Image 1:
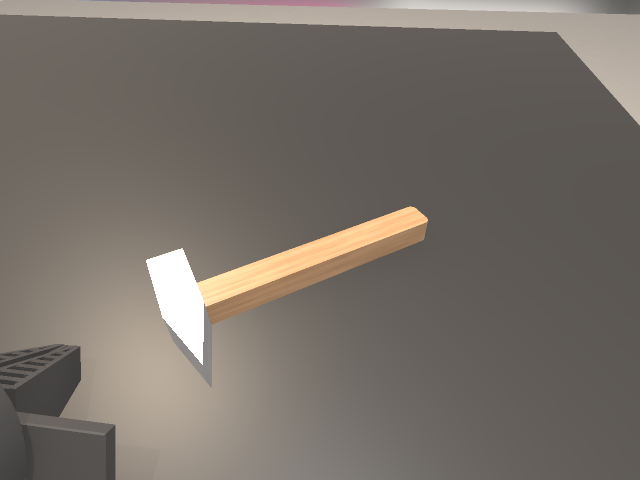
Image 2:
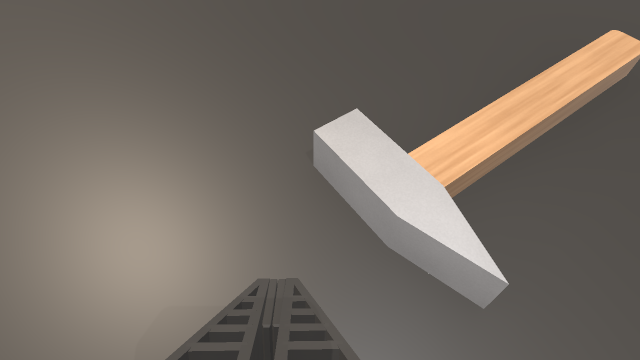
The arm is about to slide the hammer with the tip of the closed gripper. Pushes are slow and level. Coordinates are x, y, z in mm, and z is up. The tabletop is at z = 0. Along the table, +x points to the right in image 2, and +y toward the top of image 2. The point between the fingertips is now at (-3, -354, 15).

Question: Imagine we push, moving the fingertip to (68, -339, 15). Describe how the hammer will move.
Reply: It slides, and turns counterclockwise by about 15° (seen from above).

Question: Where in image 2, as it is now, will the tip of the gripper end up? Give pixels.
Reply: (494, 260)

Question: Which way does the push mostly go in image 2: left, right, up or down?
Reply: right

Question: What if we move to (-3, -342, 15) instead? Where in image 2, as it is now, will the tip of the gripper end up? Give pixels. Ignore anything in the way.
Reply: (281, 266)

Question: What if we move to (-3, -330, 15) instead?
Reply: (283, 233)

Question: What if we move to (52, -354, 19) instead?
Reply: (458, 298)

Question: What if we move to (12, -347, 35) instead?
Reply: (328, 251)
